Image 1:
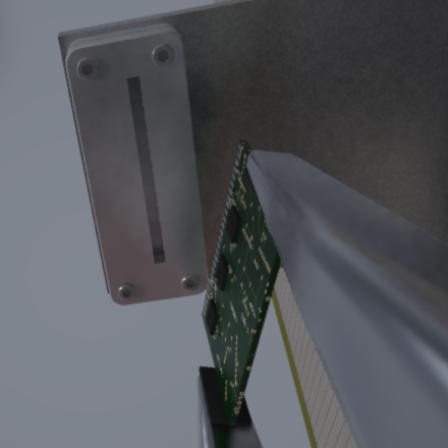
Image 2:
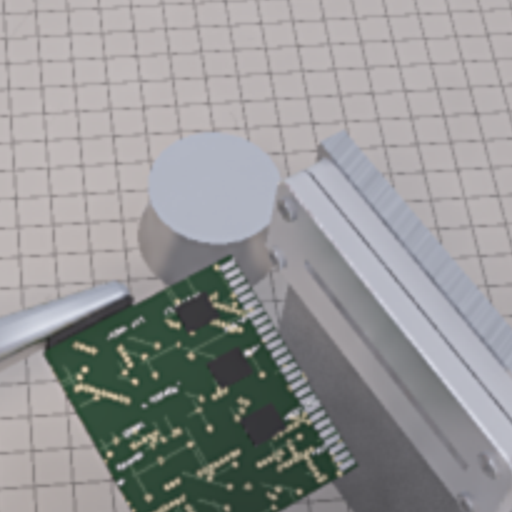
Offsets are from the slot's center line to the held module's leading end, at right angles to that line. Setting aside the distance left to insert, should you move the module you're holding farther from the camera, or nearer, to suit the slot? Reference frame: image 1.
Nearer
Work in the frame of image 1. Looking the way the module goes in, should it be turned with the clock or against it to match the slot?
Against it
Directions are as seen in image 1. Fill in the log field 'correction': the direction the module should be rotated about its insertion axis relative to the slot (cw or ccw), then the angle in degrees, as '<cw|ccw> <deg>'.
ccw 16
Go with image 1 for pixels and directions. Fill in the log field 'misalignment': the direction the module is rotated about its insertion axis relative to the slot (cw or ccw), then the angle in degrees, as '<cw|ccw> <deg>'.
cw 16
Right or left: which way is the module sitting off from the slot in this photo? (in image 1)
right
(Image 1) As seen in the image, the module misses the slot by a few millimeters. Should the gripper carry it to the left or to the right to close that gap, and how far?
To the left, 15.5 mm
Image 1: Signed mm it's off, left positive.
-15.5 mm
